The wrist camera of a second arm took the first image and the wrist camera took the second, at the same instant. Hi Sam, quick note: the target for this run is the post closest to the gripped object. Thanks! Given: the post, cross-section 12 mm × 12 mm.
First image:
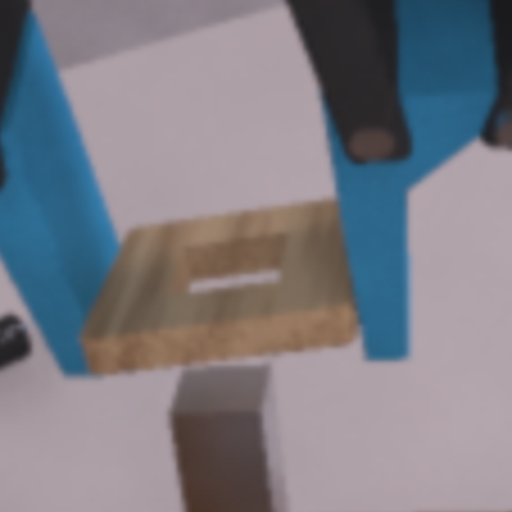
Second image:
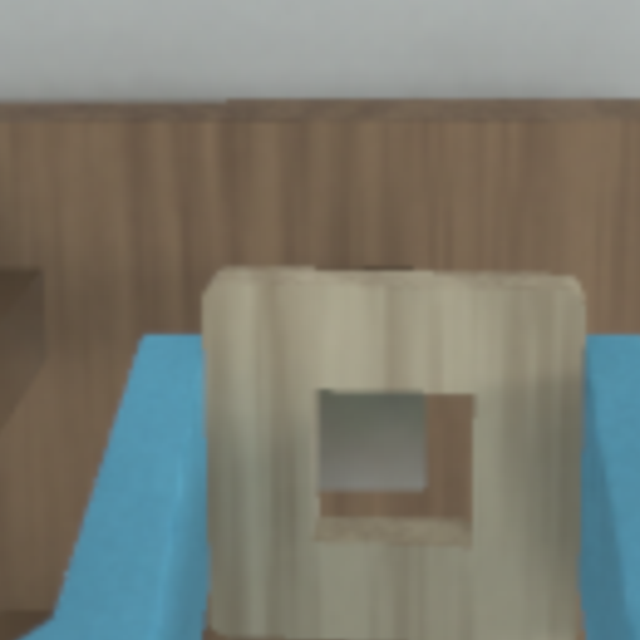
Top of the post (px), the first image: x=221, y=388
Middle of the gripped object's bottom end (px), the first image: x=236, y=299
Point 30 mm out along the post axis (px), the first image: x=190, y=173
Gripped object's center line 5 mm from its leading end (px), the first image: x=228, y=264
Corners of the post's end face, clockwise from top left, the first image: x=183, y=367, x=271, y=364, x=261, y=411, x=168, y=414
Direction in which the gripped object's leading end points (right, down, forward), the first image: [0.24, 0.84, 0.49]
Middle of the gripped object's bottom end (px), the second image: x=395, y=445
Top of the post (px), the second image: x=364, y=433
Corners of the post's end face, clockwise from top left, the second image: x=303, y=376, x=425, y=375, x=424, y=489, x=304, y=490
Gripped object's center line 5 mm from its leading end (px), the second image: x=391, y=468
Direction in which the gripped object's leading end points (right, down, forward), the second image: [0.07, -0.17, 0.98]
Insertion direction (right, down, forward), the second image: [-0.02, -0.17, 0.99]
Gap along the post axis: 11 mm
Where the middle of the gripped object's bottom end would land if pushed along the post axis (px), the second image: x=393, y=399
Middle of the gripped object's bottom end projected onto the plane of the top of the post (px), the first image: x=246, y=374

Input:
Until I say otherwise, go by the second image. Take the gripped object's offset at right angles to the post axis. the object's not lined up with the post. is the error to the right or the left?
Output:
to the right

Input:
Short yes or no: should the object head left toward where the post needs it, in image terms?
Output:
Yes

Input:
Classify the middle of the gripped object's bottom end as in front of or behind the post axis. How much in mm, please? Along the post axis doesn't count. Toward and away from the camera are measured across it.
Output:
3 mm in front

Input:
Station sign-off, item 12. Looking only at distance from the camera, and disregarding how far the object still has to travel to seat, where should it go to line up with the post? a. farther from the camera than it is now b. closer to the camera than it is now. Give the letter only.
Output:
a

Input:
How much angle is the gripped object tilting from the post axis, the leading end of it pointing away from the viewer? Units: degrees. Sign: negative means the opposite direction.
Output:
0.1

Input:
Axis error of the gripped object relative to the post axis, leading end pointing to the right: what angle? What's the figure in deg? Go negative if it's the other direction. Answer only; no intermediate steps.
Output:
5.1

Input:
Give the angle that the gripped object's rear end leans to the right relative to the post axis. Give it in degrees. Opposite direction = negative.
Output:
-5.1

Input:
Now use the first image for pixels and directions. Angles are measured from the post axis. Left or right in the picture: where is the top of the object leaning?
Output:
Left

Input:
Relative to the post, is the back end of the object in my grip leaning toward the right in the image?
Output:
No

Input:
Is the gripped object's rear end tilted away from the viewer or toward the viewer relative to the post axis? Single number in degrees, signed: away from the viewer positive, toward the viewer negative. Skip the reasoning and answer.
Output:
1.1

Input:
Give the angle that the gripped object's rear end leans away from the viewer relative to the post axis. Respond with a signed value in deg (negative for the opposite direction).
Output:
1.1
